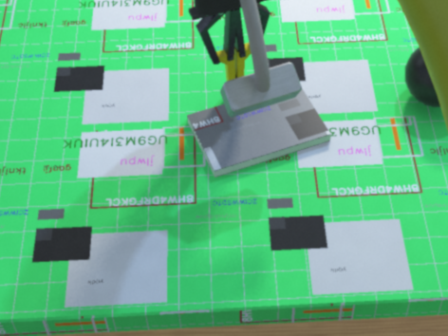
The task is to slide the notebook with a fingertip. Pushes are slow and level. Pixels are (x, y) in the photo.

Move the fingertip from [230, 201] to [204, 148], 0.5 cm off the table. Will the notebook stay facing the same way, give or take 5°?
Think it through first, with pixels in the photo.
In the photo, it goes mostly up.
The center of mass is at [258, 127].
The push's line passes left of the center of mass.
Pushing up, left of the center of mass, turns it clockwise.
Answer: No
